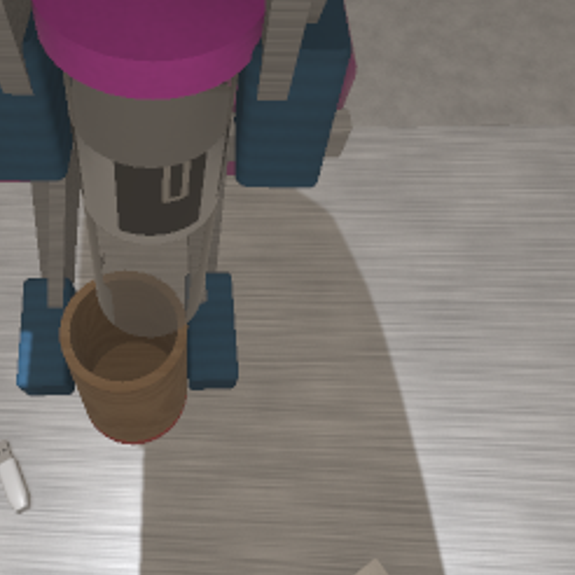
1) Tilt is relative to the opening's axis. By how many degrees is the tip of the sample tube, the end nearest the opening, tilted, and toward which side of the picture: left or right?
2.3° to the left
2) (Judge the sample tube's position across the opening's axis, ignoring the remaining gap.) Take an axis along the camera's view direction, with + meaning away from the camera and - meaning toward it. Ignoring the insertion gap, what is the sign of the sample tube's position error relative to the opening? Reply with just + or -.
+
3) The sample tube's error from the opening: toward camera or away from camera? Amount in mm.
Away from camera, 5 mm.
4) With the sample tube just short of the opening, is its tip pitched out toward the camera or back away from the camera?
Back away from the camera
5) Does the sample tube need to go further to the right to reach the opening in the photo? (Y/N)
N
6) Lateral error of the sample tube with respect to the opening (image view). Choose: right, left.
Right
